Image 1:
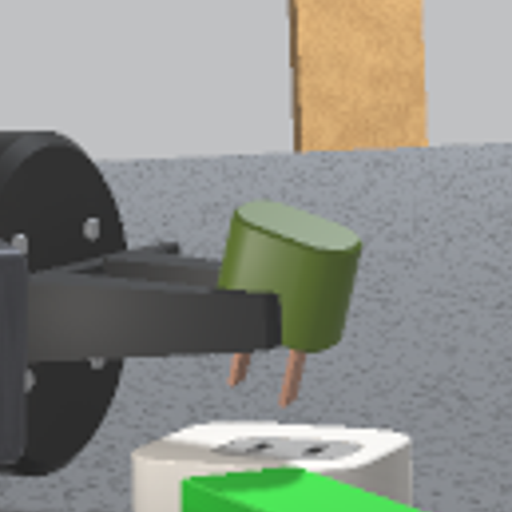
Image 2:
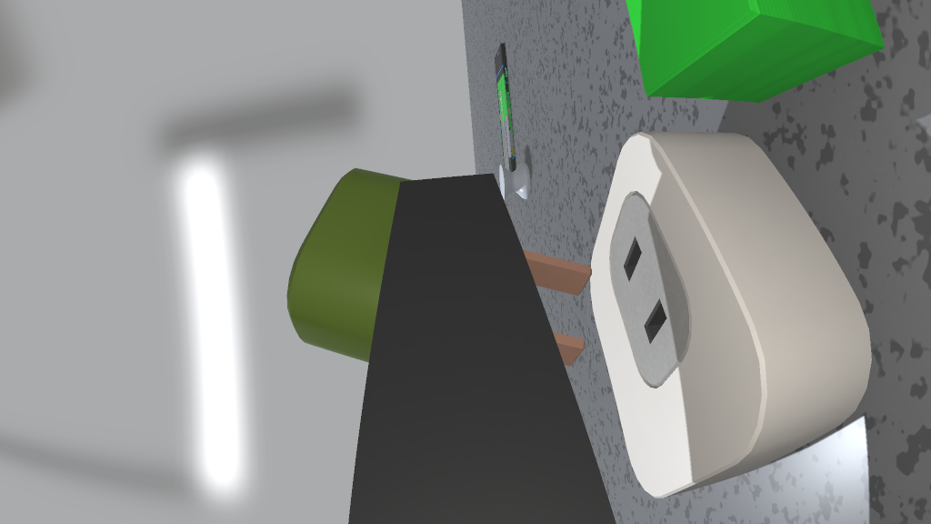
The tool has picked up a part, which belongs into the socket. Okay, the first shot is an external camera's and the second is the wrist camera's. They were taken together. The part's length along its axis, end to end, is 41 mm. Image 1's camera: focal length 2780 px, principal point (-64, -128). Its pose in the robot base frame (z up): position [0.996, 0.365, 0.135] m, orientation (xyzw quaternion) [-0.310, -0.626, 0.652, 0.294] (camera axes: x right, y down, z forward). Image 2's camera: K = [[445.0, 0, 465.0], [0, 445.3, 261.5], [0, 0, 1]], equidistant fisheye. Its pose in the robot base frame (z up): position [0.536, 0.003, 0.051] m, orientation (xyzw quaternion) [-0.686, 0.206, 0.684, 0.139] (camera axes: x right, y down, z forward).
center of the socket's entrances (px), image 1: (287, 448)
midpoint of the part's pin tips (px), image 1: (261, 393)
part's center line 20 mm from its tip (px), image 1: (279, 310)
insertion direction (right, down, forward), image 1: [0.04, 1.00, -0.02]
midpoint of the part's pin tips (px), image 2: (583, 316)
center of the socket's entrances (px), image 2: (643, 289)
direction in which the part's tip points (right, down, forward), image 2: [0.97, 0.24, -0.06]
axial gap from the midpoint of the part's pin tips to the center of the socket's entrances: 12.3 mm
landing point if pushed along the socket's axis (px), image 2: (655, 307)
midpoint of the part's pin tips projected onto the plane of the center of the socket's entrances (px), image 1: (263, 449)
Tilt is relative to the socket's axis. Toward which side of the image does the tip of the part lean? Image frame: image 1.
Left
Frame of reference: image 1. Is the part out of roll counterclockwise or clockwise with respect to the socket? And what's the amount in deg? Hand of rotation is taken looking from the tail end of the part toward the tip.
2 deg clockwise
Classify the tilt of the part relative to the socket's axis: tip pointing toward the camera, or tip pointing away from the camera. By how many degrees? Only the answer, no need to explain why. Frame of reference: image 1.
15 deg away
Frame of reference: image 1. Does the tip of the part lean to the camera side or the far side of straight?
It leans to the far side, by 15°.
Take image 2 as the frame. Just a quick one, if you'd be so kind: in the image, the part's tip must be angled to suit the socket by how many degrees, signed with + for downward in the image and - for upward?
-20°
